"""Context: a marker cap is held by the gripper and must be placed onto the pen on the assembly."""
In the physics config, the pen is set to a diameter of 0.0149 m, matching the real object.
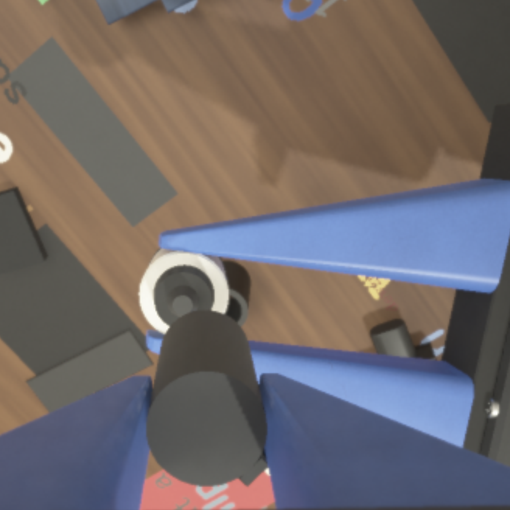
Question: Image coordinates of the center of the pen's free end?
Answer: (182, 305)

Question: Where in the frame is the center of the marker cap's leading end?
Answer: (205, 353)

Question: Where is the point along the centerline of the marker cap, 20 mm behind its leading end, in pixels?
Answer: (205, 380)

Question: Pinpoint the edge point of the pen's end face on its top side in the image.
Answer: (182, 295)

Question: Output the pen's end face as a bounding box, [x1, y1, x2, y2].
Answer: [172, 295, 192, 315]

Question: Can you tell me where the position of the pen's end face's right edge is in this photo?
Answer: (192, 305)

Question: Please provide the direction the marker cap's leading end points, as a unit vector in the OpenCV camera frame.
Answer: [0.00, -0.25, 0.97]

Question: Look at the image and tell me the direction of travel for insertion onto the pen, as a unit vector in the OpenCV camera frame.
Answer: [0.00, -0.22, 0.98]

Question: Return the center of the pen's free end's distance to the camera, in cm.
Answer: 19.5 cm

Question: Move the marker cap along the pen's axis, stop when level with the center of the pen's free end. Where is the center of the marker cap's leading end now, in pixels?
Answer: (204, 334)

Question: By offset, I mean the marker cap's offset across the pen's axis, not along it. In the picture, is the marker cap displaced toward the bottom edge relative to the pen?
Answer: Yes

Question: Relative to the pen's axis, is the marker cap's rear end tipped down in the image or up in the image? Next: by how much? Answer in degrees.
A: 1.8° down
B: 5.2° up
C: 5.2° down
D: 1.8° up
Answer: A

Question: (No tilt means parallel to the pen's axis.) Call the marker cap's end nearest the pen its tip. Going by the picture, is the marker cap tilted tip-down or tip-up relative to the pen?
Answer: tip-up

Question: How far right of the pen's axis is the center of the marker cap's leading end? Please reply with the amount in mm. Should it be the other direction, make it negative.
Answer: 5.0

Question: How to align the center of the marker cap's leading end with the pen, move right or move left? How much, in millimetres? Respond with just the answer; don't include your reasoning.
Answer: 5.0 mm left
